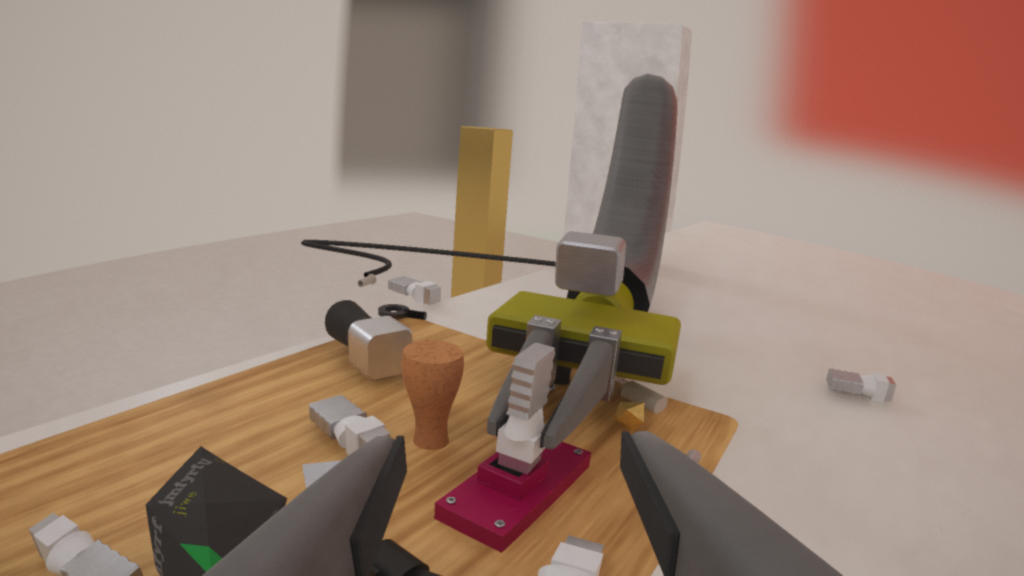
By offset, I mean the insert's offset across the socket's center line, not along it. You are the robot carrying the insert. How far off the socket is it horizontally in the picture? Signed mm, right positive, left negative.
+2.9 mm

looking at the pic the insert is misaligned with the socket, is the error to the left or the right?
to the right

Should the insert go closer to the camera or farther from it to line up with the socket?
Farther

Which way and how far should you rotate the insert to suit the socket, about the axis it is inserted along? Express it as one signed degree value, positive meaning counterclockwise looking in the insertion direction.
-7°

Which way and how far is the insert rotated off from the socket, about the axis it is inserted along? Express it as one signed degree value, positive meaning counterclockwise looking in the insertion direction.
+7°

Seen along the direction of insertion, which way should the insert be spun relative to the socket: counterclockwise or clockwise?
It should be spun clockwise.

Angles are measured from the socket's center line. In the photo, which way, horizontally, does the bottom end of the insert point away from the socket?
Left

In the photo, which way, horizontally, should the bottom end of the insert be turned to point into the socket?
Right

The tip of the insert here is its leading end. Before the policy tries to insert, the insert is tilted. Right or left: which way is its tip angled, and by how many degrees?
Left, 2 degrees

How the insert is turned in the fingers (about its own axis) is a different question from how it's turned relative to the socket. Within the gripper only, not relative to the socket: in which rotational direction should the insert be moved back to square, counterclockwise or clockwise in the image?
Counterclockwise

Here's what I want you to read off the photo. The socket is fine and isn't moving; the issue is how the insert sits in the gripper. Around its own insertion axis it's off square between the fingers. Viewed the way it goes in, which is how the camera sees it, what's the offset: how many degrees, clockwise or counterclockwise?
6 degrees clockwise

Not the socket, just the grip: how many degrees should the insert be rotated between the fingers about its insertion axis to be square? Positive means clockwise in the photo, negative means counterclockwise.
-6°
